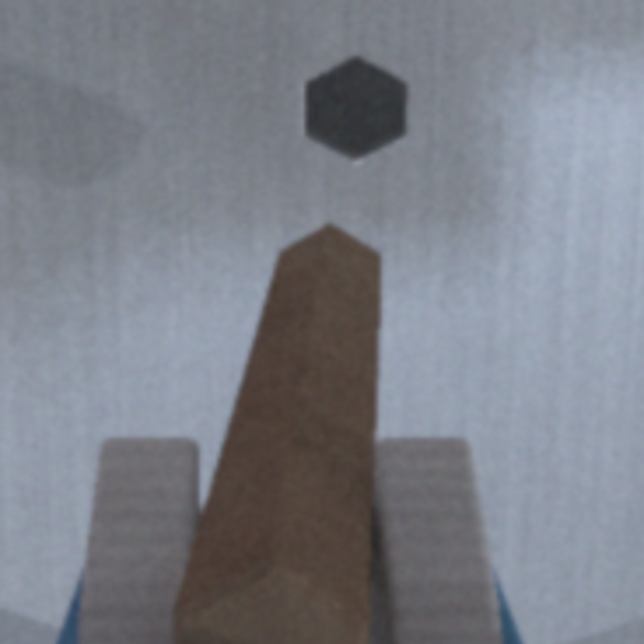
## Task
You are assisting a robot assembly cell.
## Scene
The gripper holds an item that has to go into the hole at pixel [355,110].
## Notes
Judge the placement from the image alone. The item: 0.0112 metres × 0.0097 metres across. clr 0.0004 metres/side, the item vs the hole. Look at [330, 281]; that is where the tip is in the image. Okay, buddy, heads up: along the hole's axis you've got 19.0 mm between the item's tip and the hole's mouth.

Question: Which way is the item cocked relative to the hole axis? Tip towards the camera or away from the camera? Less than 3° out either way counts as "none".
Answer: Away
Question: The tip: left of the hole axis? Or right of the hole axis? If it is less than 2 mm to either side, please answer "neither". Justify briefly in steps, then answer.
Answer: Tip at [330, 281], hole at [355, 110]
Gap along the axis ≈ 19.0 mm
Pushed straight in, it lands at [323, 178]
Its miss has a component of 37.2 px left
Scale that way ≈ 9.62 px/mm
Offset = 37.2 / 9.62 = 3.9 mm
So: Left
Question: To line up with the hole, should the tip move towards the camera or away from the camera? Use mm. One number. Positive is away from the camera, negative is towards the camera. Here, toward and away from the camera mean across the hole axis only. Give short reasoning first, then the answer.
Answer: Tip at [330, 281], hole at [355, 110]
Gap along the axis ≈ 19.0 mm
Pushed straight in, it lands at [323, 178]
Its miss has a component of 65.2 px away from the camera
Scale that way ≈ 8.61 px/mm
Offset = 65.2 / 8.61 = 7.6 mm
So: -7.6
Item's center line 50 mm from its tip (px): [303, 454]
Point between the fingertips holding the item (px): [285, 546]
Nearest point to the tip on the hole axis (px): [365, 207]
